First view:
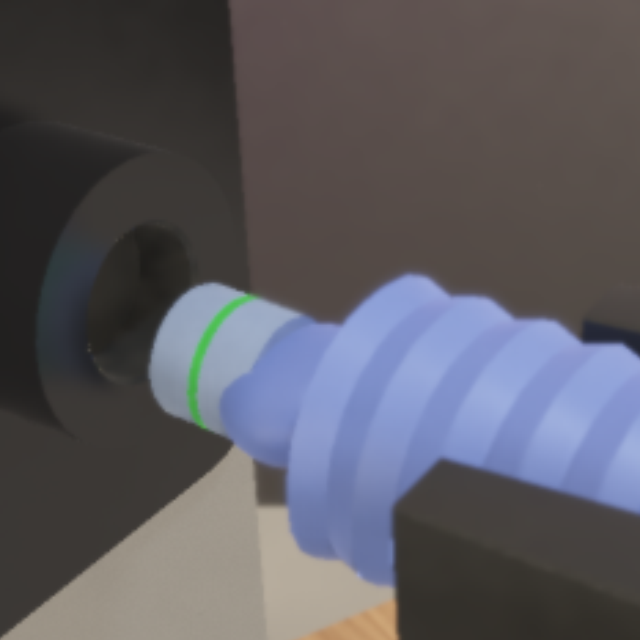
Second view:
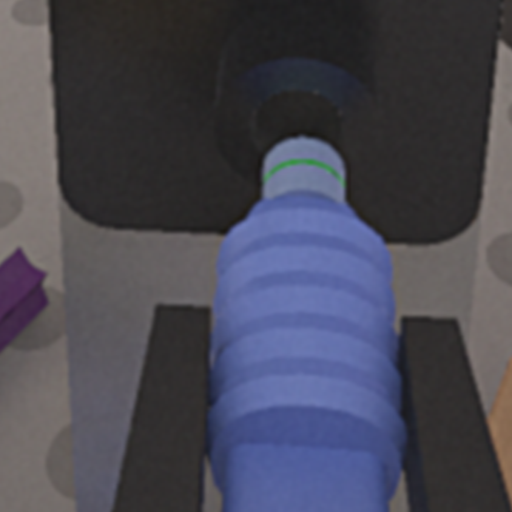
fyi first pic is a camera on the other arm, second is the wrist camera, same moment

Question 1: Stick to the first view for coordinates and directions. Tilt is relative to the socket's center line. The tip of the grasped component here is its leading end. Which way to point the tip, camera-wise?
Away from the camera.
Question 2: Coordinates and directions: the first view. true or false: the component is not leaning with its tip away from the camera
true
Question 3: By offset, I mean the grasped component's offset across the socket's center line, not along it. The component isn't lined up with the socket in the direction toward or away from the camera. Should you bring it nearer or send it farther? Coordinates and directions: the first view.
Nearer
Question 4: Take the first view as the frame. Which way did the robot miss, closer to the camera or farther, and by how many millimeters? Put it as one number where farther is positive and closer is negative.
+2.7 mm
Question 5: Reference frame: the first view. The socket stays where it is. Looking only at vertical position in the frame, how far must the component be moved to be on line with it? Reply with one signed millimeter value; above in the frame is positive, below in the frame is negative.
+2.2 mm
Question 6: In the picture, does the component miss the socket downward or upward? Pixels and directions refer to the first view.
It misses downward in the picture.
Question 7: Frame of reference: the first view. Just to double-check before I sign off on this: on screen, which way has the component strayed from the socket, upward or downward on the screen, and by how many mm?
Downward, 2.2 mm
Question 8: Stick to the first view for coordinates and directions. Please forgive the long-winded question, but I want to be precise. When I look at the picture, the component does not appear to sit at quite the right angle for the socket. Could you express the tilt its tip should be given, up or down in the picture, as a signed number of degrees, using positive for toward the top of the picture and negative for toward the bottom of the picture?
-3°
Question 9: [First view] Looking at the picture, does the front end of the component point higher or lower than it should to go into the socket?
higher
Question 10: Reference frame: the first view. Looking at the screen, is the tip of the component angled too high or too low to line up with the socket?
Too high
